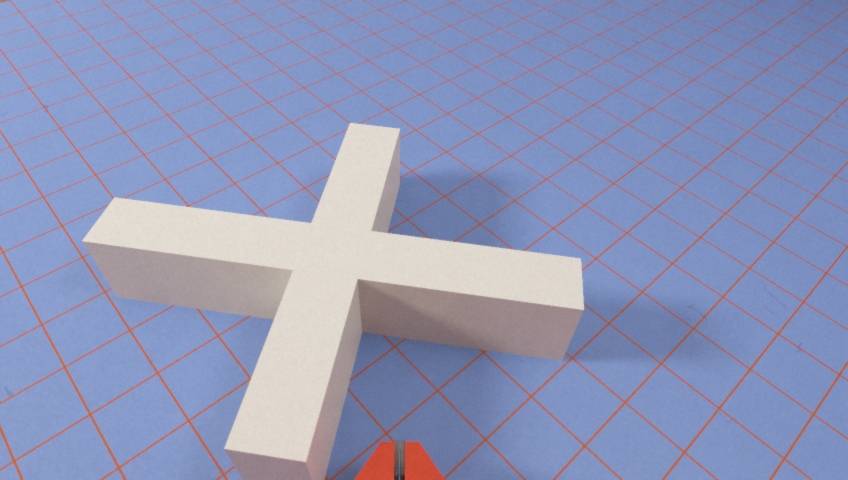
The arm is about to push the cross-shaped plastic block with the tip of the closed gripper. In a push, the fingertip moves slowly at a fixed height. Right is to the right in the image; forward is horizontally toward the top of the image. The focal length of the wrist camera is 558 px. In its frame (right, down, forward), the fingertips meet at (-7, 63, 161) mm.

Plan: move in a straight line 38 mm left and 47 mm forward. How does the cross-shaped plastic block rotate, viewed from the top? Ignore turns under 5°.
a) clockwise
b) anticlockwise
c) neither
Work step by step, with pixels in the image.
The push goes from (399, 459) to (292, 319).
In the image, it goes mostly up.
The center of mass is at (337, 278).
The push's line passes left of the center of mass.
Pushing up, left of the center of mass, turns it clockwise.
Answer: a

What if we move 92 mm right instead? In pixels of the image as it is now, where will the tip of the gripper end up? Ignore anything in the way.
(715, 463)

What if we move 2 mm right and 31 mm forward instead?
(409, 364)

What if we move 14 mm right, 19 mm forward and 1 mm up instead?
(446, 398)
